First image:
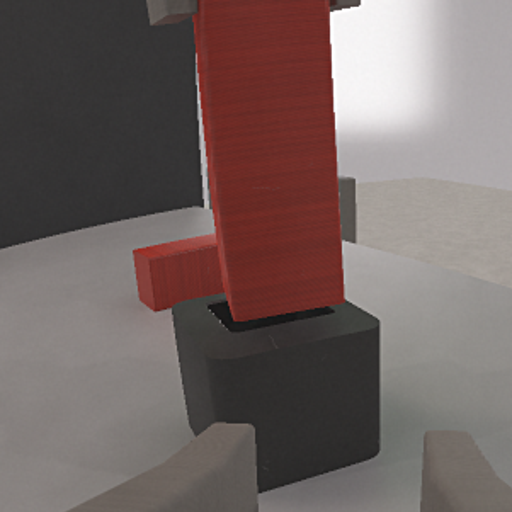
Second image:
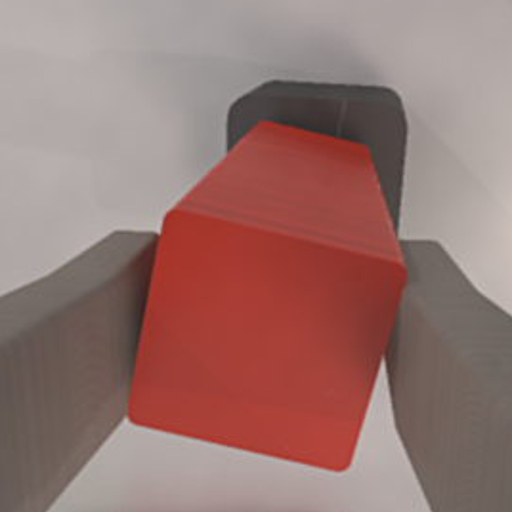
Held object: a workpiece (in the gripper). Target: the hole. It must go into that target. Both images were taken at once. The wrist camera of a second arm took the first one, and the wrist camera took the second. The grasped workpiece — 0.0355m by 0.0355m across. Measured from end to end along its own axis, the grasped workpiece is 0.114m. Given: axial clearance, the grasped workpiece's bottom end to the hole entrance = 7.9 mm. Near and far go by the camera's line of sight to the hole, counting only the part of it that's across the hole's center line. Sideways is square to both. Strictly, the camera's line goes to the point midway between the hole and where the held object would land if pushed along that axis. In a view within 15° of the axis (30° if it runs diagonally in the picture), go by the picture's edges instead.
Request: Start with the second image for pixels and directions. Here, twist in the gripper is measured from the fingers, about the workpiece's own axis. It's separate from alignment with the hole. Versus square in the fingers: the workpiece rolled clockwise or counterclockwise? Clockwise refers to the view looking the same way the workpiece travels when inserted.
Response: clockwise
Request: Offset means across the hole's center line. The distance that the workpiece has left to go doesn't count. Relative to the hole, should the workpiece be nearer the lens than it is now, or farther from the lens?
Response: Farther
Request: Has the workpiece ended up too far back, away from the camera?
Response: No
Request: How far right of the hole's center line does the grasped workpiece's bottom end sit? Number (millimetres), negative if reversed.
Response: -4.9
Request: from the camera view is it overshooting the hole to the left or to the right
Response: to the left
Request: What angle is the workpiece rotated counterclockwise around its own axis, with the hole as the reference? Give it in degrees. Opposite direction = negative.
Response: -11
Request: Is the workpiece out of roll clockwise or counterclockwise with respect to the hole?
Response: clockwise
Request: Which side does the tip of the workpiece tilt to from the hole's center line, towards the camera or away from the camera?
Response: away
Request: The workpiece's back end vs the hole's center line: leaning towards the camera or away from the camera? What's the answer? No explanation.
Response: towards
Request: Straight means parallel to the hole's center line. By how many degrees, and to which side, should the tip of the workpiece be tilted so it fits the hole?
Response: 2° to the right
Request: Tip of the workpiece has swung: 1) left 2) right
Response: 1
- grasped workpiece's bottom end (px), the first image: (280, 293)
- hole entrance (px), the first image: (266, 307)
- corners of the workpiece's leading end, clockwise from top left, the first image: (222, 285), (318, 268), (346, 302), (234, 322)
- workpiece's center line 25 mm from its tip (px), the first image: (273, 220)
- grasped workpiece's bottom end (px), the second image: (301, 186)
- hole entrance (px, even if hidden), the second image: (306, 212)
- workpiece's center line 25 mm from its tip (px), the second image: (296, 205)
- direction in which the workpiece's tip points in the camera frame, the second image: [0.03, -0.25, 0.97]
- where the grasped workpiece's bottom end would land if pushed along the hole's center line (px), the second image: (304, 180)
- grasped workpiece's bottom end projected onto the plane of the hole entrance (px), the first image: (281, 315)
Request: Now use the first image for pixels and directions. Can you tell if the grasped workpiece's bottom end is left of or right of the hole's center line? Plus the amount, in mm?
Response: 4.9 mm right
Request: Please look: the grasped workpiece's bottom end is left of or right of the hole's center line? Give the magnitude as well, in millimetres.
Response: 4.9 mm right
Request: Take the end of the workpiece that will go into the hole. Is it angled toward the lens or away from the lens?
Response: Away from the lens
